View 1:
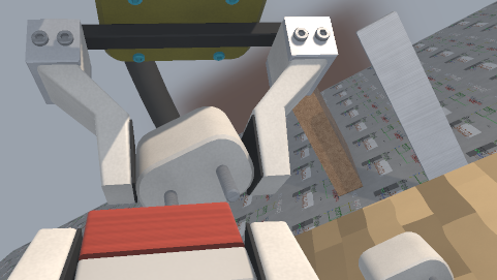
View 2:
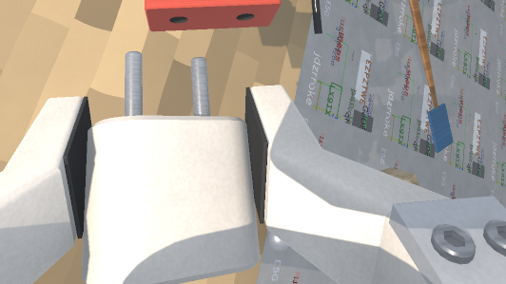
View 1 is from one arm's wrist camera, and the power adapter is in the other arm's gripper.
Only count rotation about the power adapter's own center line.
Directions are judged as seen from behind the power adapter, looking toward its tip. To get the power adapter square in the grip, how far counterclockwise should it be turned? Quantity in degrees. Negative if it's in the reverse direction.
+25

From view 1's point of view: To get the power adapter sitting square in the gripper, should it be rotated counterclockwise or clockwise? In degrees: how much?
25° clockwise

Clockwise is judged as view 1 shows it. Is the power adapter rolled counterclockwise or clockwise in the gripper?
counterclockwise

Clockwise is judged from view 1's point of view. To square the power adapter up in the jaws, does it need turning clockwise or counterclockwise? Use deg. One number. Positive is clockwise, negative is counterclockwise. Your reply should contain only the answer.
+25

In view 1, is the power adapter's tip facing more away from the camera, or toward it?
toward
